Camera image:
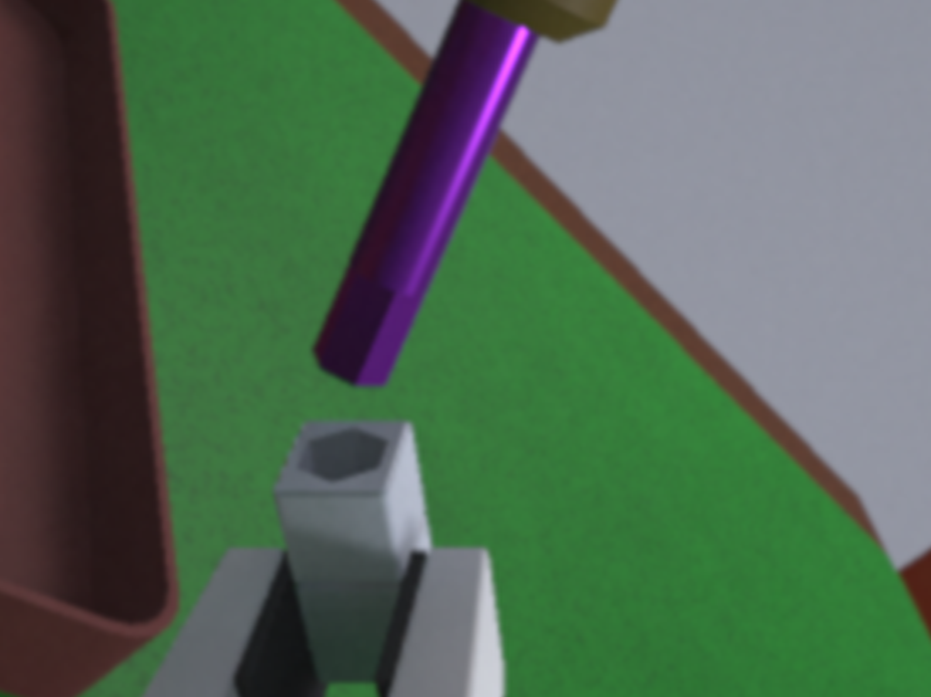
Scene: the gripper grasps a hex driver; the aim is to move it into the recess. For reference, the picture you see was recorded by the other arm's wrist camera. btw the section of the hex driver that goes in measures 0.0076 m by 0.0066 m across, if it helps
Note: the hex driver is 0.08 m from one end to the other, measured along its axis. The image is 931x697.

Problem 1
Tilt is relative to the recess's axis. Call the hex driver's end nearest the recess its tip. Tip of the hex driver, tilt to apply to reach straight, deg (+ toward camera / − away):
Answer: -9°
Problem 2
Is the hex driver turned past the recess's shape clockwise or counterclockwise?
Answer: counterclockwise
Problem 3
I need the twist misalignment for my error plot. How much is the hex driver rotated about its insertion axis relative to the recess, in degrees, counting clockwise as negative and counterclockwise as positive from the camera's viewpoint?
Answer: 22°
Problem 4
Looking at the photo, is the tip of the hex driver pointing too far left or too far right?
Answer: It's pointing too far left.
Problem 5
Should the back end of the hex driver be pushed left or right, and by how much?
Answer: Left, 31°
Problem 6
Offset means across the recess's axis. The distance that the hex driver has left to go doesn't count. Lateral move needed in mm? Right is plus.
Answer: -1.7 mm
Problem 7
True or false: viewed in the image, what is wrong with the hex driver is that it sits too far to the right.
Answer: True
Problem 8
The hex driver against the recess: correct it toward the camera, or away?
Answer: toward the camera
